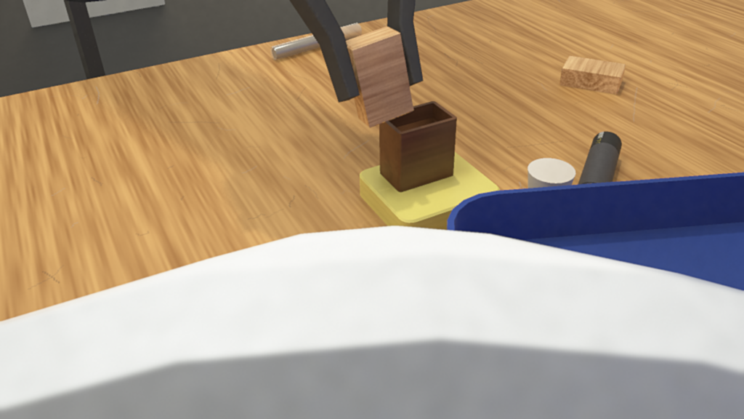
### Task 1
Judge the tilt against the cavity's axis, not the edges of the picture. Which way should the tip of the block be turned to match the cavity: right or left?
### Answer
Left
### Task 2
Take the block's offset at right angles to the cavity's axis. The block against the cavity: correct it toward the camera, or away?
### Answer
away
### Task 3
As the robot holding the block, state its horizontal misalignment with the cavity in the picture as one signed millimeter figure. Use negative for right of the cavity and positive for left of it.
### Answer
+13.5 mm
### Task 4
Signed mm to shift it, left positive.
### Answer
-13.5 mm
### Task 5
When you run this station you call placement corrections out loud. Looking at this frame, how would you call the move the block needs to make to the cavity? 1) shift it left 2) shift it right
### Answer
2
